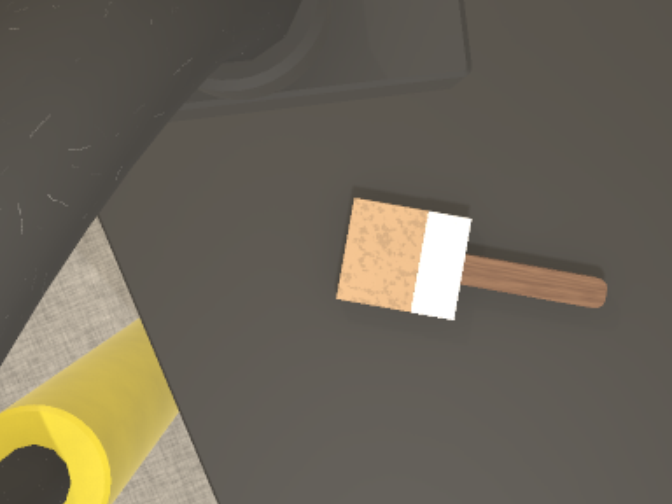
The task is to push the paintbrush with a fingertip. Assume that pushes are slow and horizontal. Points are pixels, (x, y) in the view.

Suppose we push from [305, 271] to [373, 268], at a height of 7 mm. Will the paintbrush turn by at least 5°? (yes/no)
no
